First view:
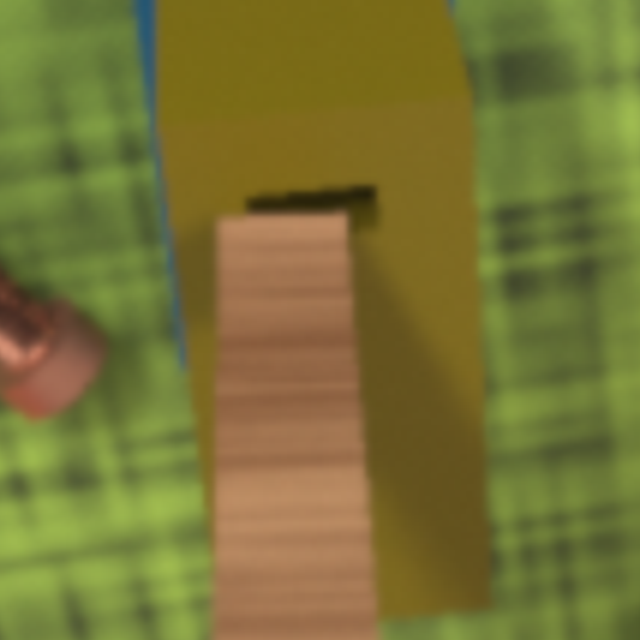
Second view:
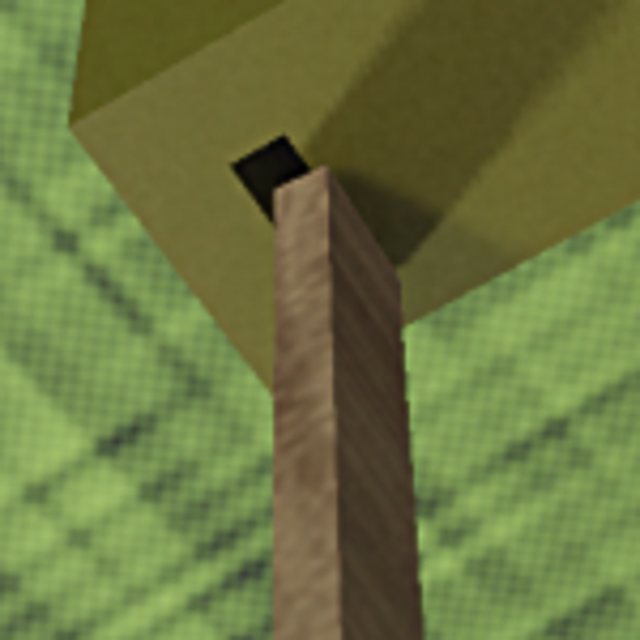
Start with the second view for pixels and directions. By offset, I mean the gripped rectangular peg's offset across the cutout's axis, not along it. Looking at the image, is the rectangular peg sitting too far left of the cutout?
No

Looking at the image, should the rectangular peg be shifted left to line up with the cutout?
Yes

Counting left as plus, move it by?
2.1 mm

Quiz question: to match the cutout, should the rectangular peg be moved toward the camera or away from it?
Toward it

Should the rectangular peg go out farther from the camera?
No

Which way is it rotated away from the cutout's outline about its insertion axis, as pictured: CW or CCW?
CW

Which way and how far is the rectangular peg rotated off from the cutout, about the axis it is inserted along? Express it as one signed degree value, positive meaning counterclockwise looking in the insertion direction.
-3°

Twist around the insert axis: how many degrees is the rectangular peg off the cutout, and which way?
3°, clockwise

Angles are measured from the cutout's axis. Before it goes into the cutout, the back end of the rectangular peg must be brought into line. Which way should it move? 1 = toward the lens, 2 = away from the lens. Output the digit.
1

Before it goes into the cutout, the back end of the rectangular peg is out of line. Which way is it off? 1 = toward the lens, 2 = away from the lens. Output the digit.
2
